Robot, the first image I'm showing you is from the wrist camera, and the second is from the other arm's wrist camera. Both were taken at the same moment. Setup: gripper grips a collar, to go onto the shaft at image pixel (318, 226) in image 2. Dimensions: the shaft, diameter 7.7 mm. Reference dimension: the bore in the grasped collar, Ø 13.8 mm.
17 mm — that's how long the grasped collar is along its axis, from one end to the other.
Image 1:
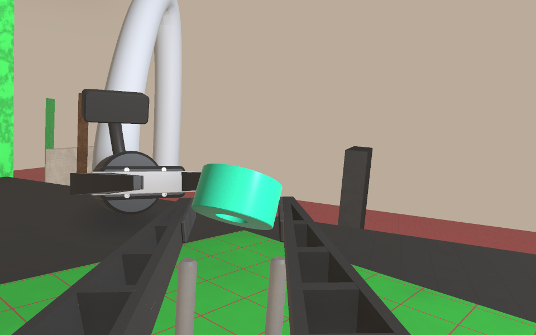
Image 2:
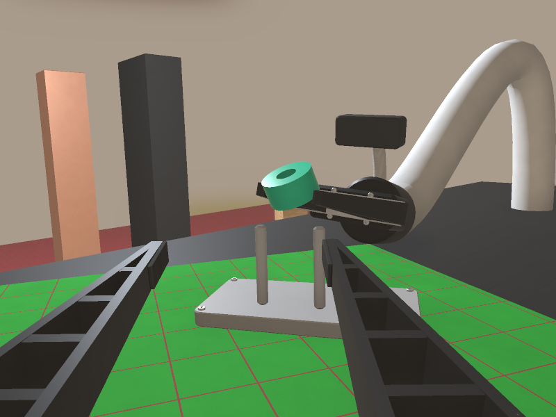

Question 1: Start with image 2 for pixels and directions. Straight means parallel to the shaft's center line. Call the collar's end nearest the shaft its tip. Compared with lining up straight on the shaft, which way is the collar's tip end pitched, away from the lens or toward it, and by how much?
Away from the lens, 17°
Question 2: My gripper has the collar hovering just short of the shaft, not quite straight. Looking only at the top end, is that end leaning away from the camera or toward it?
Toward the camera.
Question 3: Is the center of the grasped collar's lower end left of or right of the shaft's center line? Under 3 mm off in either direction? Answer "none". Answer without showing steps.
left
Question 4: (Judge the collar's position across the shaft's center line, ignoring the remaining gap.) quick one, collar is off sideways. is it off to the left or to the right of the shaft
to the left
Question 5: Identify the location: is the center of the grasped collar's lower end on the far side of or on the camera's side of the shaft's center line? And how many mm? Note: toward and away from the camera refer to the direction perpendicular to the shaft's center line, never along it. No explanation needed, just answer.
7 mm to the far side
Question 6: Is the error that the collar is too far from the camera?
Yes
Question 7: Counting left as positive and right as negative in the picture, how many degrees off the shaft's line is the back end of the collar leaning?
19°
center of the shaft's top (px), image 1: (188, 259)
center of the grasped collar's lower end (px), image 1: (231, 218)
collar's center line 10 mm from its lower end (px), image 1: (238, 195)
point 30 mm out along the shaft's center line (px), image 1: (192, 188)
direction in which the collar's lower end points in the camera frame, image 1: [-0.23, 0.93, -0.28]
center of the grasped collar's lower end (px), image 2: (295, 197)
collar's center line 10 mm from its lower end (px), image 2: (290, 183)
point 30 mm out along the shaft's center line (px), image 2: (318, 180)
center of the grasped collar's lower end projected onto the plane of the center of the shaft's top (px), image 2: (295, 224)
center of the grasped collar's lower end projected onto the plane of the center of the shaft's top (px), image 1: (228, 262)
